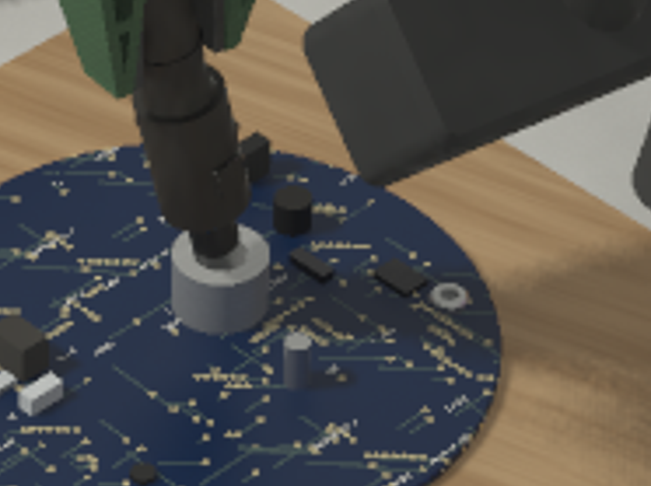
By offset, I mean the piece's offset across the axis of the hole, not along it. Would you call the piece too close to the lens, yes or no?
Yes
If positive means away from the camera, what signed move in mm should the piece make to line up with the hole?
+4.5 mm
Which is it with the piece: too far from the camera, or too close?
Too close to the camera, 4.5 mm.
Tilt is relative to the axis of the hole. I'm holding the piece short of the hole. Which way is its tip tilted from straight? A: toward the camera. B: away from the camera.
B
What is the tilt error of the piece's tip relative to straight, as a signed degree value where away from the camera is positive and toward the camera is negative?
+4°
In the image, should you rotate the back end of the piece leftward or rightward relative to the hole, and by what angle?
Rightward, 11°
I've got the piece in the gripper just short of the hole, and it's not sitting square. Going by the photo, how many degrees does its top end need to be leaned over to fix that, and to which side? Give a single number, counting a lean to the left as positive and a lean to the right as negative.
-11°
